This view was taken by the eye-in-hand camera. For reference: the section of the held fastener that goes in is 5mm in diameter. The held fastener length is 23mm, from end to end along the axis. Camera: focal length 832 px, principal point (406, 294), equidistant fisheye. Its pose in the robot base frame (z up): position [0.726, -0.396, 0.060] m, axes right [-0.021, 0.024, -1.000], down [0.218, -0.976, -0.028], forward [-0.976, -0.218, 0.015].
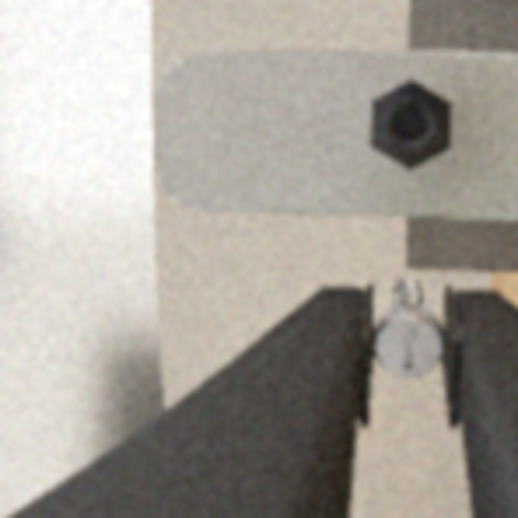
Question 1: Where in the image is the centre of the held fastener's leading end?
(407, 291)
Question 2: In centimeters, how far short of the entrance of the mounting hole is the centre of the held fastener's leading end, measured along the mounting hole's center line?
Unclear from nearly end-on: probably 0.00 to 1.50 cm. A side view would settle it.
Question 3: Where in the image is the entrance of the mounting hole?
(410, 124)
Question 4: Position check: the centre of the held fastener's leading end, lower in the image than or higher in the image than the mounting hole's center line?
Lower
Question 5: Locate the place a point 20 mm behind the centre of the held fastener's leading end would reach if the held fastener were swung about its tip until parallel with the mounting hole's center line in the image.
(404, 323)
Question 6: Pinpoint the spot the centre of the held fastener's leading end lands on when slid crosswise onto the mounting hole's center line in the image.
(409, 125)
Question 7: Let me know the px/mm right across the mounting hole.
6.0
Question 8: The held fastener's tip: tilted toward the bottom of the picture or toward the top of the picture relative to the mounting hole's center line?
Up
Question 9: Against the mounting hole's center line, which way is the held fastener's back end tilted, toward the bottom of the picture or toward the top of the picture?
Down
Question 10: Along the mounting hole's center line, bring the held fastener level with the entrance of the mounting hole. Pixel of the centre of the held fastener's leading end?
(408, 278)
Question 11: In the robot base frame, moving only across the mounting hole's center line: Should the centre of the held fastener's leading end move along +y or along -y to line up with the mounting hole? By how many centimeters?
+y, 2.62 cm
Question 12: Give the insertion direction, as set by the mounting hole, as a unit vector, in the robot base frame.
[-1.00, 0.00, 0.00]
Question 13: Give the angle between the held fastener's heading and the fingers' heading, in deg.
0 degrees
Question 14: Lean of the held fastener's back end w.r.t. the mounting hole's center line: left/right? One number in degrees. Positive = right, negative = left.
2
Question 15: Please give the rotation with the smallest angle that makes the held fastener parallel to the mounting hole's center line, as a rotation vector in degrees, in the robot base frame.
[0, -2, 6]
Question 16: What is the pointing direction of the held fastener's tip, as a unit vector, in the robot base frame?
[-0.99, 0.10, 0.03]
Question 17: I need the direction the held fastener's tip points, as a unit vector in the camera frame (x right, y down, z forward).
[-0.01, -0.32, 0.95]
